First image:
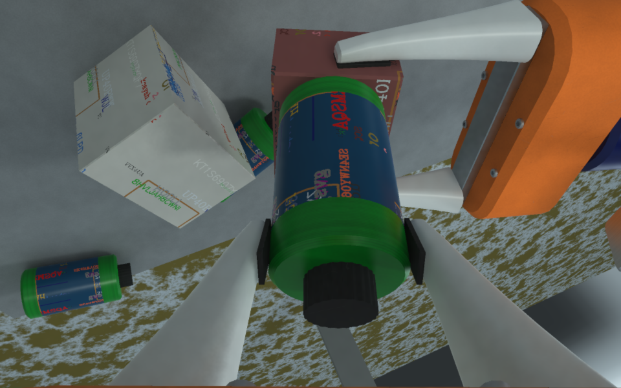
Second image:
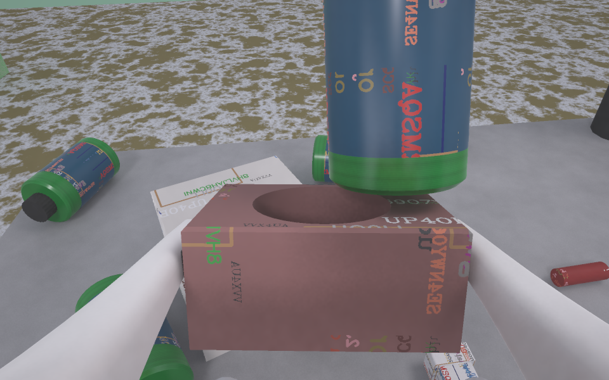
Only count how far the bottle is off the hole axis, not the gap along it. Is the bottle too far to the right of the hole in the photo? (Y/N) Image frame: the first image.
Y

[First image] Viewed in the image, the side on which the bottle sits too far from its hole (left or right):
Right

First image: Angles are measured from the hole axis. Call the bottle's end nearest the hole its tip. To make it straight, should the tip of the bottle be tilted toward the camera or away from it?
The tip should be tilted 3° away from the camera.

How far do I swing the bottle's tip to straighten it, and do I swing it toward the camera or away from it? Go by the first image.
3°, away from the camera

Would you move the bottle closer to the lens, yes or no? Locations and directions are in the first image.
No

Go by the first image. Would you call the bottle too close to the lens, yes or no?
Yes

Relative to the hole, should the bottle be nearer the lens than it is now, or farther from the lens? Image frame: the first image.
Farther
